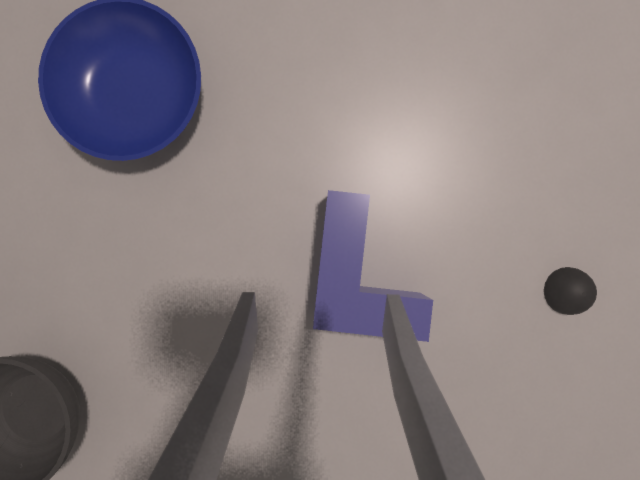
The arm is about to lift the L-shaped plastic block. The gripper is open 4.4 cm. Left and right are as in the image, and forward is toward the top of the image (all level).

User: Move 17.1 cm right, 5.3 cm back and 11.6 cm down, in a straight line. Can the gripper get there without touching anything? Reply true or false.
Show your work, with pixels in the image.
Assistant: Path of the gripper's tip: (320, 312) to (583, 358)
Height above the table: 12.9 cm to 1.3 cm
Nothing is in the way.
Answer: true
